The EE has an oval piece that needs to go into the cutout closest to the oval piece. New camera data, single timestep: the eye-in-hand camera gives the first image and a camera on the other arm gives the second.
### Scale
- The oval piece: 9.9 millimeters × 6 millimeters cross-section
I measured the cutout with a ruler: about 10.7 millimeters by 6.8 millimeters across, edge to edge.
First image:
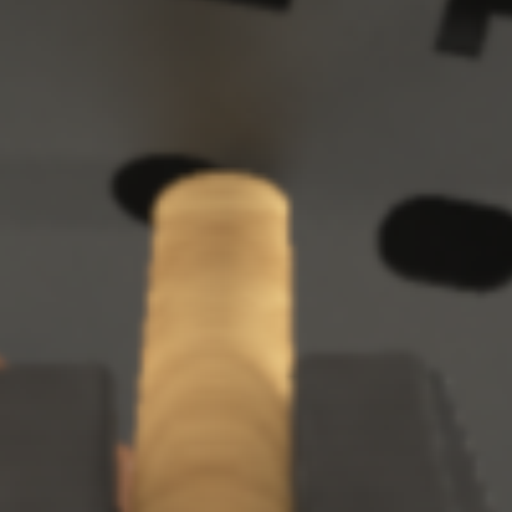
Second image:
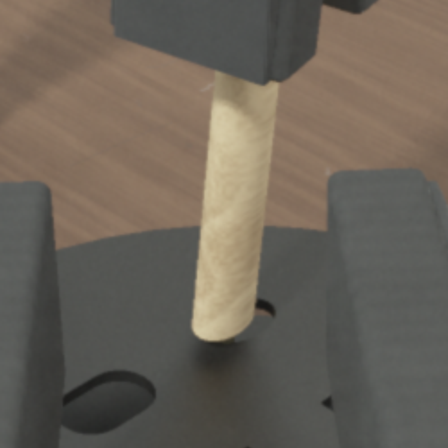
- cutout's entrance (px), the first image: (178, 194)
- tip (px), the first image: (221, 209)
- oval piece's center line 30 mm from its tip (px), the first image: (215, 419)
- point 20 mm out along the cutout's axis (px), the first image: (178, 325)
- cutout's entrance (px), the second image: (238, 319)
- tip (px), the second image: (223, 318)
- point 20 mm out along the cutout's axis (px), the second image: (249, 173)
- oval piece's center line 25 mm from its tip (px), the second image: (242, 127)
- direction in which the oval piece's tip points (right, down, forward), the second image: [-0.06, 0.90, 0.44]
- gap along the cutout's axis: 2.1 mm
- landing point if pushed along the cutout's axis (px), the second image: (222, 332)
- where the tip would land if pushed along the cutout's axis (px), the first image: (221, 197)
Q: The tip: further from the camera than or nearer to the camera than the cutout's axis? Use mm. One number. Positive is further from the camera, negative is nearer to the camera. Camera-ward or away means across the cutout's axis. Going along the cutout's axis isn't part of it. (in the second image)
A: -2.8
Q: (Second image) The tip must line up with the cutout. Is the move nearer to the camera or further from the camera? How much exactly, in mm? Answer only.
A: further, 2.8 mm
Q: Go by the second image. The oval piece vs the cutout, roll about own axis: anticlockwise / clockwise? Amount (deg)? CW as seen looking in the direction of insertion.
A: anticlockwise, 14°
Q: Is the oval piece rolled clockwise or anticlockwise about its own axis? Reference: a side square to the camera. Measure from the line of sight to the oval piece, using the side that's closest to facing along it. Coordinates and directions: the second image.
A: clockwise
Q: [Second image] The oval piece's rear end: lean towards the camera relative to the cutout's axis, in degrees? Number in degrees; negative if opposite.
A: -1
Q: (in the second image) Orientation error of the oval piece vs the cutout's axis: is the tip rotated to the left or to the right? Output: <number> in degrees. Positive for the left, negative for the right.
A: 1
